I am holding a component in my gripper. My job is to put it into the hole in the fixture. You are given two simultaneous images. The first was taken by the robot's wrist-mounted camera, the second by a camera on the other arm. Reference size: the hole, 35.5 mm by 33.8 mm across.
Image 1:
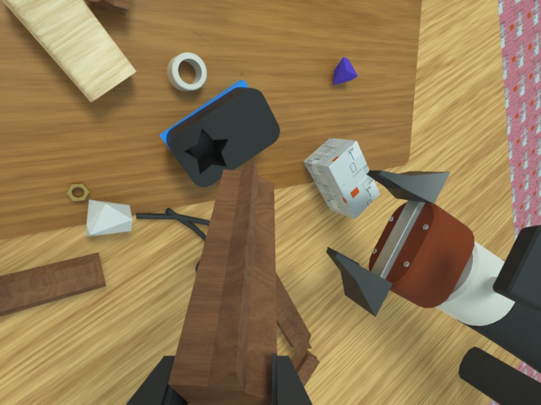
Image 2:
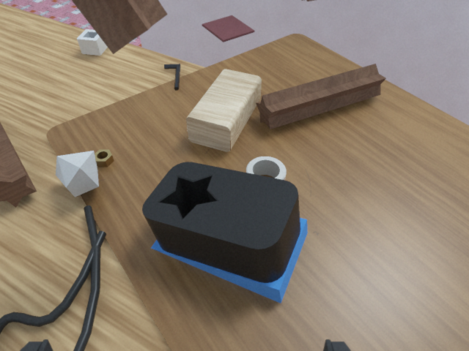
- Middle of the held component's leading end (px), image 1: (246, 183)
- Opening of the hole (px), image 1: (208, 152)
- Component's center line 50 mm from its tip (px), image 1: (239, 242)
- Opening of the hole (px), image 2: (189, 193)
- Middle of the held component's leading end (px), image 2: (138, 35)
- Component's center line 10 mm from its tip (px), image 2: (122, 12)
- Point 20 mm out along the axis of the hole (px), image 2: (180, 168)
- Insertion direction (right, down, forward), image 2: [0.17, 0.71, 0.68]
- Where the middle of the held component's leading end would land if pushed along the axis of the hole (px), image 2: (193, 192)
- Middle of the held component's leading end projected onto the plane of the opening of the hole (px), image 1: (210, 149)
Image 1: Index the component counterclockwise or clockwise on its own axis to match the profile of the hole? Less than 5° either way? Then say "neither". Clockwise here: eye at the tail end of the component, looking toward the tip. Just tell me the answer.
Counterclockwise
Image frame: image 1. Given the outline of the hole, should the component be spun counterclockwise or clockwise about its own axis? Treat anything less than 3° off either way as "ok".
Counterclockwise
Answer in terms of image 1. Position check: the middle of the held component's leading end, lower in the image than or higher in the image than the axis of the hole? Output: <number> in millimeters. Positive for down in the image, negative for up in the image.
-2.4
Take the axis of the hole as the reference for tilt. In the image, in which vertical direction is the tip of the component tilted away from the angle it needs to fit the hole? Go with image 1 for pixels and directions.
Up
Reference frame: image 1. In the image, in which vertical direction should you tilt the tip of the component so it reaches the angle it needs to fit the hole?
Down
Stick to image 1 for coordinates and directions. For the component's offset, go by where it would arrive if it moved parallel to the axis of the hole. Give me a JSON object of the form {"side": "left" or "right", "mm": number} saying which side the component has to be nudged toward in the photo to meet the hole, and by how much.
{"side": "left", "mm": 1.3}
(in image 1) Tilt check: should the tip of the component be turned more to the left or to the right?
left
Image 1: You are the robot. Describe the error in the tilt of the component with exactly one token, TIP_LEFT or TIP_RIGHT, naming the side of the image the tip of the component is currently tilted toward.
TIP_RIGHT
